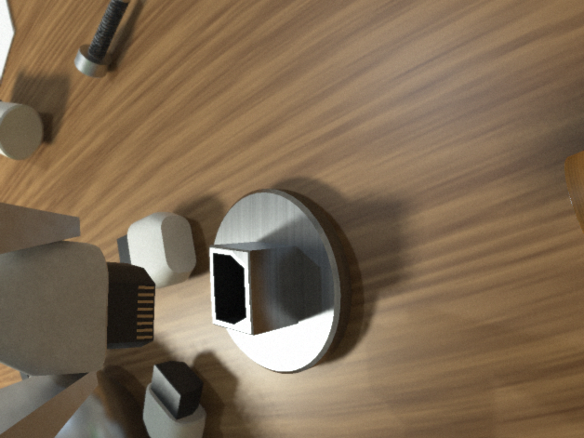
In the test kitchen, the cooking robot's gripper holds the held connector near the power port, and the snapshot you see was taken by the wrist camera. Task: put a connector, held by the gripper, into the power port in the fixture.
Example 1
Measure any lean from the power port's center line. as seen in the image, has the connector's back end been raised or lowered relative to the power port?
it's been raised.
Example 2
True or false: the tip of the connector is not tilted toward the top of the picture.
True
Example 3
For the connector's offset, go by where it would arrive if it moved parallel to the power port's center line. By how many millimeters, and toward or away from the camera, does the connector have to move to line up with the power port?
3 mm away from the camera.
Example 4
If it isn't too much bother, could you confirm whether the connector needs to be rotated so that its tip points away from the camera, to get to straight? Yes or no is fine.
No
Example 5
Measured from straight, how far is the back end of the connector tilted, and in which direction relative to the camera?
3°, toward the camera
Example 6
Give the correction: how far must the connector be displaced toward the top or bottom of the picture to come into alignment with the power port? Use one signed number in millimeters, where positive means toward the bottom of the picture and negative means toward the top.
-1 mm
